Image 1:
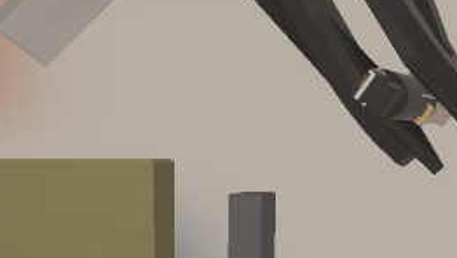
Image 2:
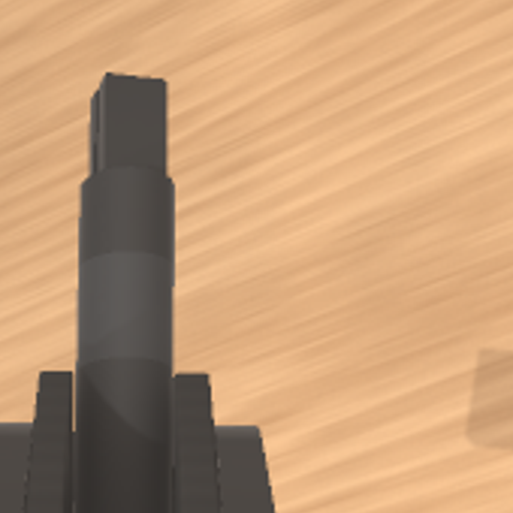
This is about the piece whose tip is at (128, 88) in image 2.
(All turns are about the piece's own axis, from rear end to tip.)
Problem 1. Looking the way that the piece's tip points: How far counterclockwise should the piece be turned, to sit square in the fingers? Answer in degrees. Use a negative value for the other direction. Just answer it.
13.9

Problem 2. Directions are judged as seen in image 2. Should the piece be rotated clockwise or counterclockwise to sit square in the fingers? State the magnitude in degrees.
13.9° counterclockwise

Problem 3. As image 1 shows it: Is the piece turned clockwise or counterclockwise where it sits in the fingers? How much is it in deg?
13.9° counterclockwise
